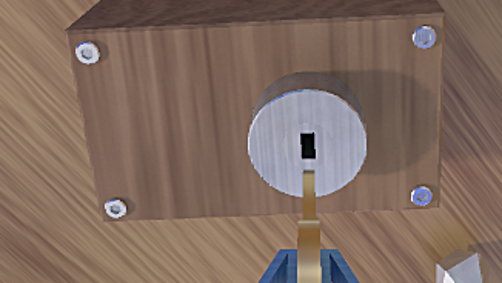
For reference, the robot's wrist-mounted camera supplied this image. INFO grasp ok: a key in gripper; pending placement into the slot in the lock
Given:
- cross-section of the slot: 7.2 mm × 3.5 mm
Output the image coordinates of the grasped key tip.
(308, 173)
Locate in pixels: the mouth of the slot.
(307, 146)
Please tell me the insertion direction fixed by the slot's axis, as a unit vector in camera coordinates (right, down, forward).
[0.00, -0.38, 0.92]
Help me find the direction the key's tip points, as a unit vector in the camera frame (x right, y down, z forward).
[0.00, -0.38, 0.92]
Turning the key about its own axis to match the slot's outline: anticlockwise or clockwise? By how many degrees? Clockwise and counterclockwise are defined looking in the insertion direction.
anticlockwise, 3°
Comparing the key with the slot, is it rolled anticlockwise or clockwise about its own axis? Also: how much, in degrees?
clockwise, 3°
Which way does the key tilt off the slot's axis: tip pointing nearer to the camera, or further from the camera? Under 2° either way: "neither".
neither
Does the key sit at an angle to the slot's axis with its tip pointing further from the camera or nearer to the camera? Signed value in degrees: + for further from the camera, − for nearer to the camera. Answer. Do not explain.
0
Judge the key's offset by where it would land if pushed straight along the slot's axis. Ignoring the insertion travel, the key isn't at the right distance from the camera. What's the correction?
Bring it closer to the camera.
